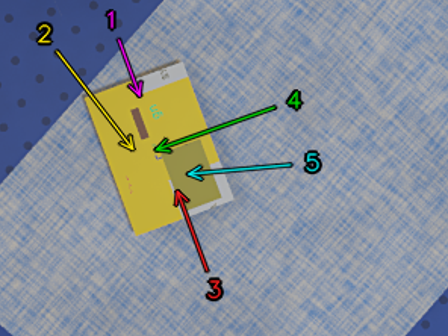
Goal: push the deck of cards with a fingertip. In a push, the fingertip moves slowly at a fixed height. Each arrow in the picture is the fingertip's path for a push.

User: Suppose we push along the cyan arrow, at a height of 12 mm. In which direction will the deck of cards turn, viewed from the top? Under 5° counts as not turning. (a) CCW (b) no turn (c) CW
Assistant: c
